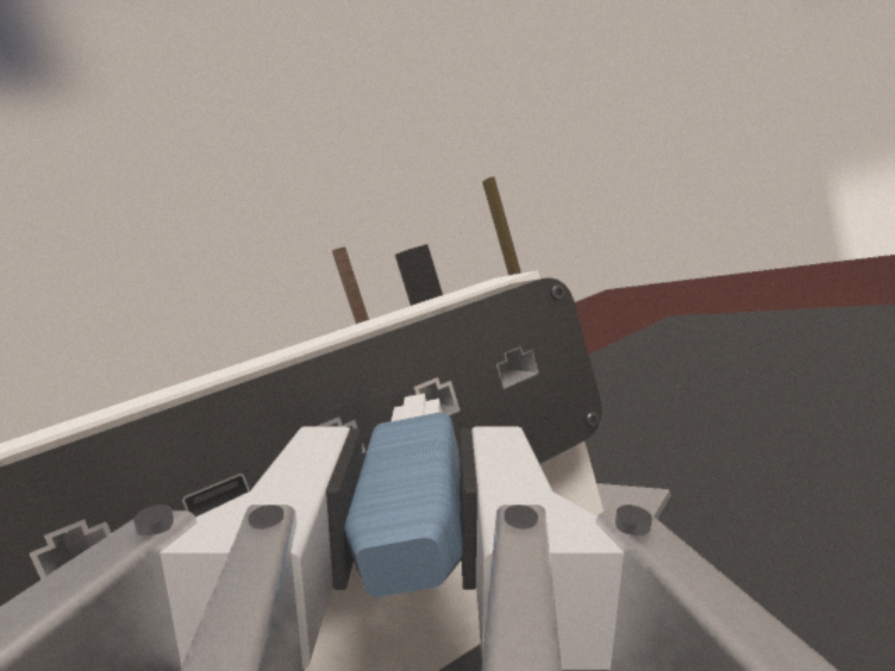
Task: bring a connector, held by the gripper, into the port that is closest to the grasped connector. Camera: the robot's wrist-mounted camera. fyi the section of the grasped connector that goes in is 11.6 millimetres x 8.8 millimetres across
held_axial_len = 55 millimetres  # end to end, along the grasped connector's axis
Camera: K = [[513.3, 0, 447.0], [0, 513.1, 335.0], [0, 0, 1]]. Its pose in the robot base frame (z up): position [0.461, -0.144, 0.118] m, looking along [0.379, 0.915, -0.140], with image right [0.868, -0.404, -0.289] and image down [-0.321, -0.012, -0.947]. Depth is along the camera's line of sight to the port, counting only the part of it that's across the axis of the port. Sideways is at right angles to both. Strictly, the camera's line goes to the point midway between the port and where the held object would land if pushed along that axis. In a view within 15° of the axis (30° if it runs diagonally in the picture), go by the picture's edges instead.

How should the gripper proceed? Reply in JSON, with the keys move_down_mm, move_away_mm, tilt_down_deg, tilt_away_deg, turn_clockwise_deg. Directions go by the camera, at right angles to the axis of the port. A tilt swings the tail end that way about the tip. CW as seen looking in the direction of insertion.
{"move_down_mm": -3.6, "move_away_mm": 4.4, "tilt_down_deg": -24, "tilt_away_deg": 16, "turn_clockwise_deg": -3}

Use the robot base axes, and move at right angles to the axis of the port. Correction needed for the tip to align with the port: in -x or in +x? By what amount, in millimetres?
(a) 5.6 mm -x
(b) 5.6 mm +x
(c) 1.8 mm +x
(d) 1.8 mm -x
b

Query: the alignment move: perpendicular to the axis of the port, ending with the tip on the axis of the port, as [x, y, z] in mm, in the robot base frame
[5.6, 0.0, -0.3]

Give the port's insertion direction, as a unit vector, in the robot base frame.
[0.00, 1.00, 0.00]
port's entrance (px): (433, 405)
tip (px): (419, 414)
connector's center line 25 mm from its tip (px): (413, 465)
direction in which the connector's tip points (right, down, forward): [0.00, -0.28, 0.96]
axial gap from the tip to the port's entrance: 4.0 mm
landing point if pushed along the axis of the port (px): (414, 412)
